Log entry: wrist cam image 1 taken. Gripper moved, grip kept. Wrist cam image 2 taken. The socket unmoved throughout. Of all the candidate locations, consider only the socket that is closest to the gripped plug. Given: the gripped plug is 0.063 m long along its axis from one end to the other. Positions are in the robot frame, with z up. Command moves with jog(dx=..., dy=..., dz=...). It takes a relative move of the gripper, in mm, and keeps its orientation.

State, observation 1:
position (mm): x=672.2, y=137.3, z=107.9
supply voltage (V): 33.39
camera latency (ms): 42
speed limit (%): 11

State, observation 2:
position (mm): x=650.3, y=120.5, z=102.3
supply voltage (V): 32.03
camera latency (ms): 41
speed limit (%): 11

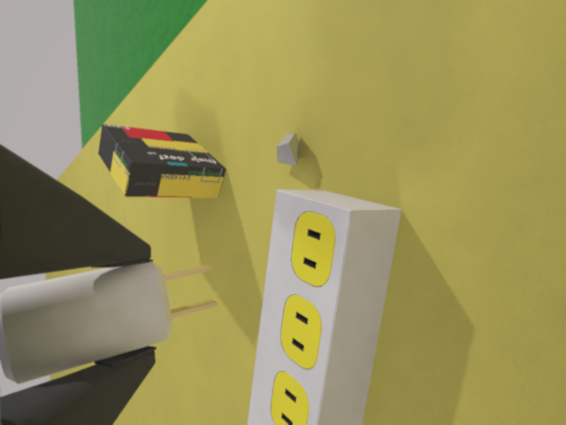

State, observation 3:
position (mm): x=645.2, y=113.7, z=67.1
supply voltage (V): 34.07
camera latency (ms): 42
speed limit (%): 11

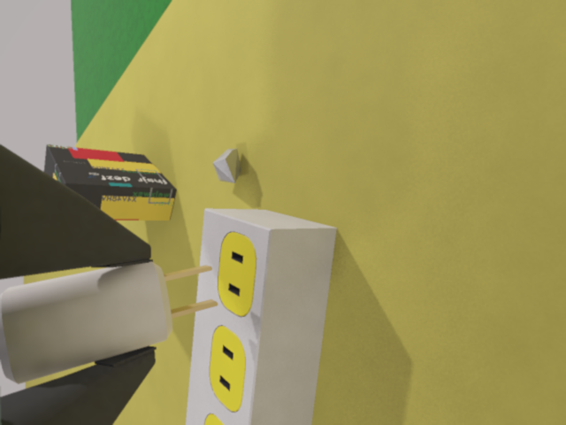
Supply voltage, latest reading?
34.07 V
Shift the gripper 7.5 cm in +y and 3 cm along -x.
jog(dx=-30.0, dy=75.0, dz=0.0)
